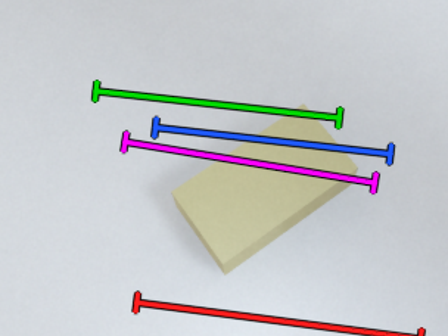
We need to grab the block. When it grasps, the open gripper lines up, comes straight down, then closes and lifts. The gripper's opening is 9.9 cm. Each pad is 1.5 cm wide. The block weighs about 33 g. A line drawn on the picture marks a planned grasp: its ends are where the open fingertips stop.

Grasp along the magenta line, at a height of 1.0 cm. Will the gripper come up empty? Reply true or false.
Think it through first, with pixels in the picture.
Open fingertips: (125, 141) and (374, 182)
Way in: clear.
The fingers overlap it by 0.8 cm from their tips.
Width at the pads: 5.1 cm
Once gripped, the pads press on it about 5° from head-on.
Weight: about 33 g
Center of mass: (265, 187), 1.1 cm horizontally from the middle of where it's gripped
The pads can hold that.
Answer: false
